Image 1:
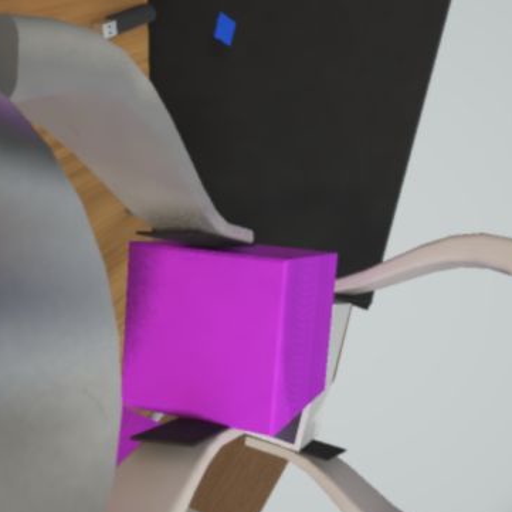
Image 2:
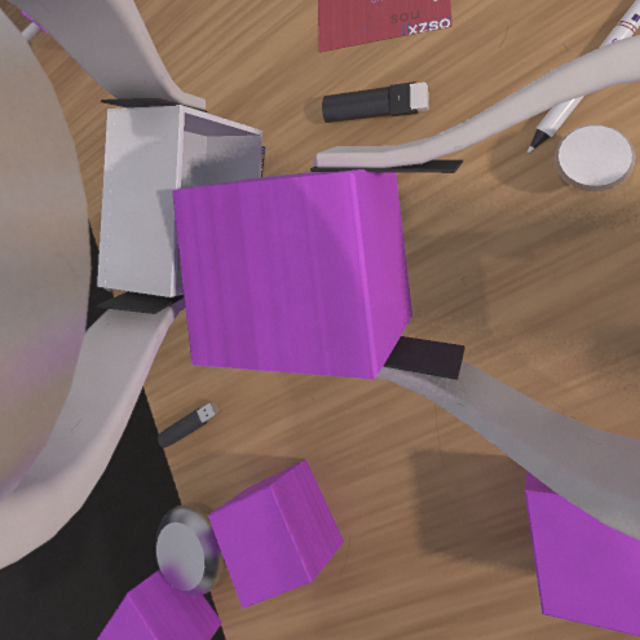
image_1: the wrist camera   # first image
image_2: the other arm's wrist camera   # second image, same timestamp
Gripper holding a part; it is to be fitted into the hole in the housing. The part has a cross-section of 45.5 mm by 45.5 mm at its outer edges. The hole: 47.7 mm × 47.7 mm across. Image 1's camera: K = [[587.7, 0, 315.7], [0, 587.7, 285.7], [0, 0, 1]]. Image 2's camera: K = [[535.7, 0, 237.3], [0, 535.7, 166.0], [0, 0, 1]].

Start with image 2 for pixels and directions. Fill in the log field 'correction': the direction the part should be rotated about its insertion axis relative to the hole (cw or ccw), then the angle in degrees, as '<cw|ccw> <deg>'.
cw 7
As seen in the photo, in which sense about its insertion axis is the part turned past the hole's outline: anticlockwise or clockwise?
anticlockwise
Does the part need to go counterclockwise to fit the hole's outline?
No
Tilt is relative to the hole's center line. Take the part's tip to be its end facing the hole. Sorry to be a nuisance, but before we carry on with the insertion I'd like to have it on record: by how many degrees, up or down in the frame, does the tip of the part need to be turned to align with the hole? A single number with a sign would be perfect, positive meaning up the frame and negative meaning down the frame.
+6°
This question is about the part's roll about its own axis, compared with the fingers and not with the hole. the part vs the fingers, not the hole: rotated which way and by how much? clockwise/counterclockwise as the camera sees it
clockwise, 6°
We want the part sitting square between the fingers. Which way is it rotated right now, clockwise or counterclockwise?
Right now it's rotated clockwise, by 6°.
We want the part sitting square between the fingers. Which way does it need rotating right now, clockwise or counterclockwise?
It needs rotating counterclockwise, by 6°.
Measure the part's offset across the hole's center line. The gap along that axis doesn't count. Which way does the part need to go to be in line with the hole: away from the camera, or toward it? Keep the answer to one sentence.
It needs to go away from the camera.
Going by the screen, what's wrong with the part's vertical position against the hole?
It's low
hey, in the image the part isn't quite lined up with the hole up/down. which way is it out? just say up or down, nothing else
down
